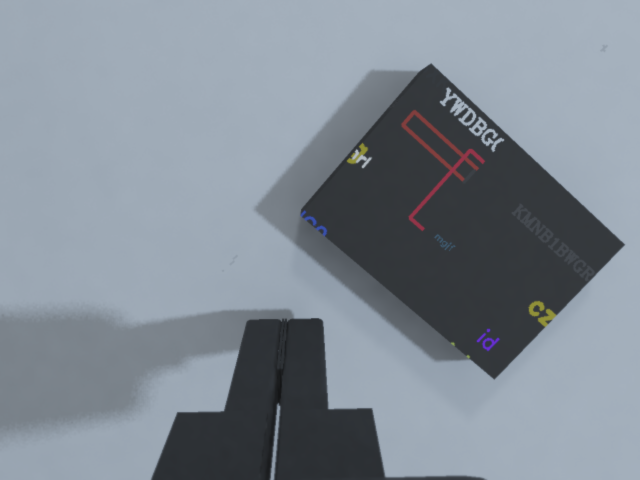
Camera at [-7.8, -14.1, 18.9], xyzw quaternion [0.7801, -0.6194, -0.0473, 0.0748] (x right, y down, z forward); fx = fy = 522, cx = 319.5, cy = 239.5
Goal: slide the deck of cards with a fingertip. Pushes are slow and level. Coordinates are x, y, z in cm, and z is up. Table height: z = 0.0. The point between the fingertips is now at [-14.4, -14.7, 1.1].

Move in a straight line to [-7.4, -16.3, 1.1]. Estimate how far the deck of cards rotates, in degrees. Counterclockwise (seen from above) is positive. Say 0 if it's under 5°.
-40

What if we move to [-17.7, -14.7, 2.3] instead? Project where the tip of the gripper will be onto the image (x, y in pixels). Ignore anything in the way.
[262, 436]
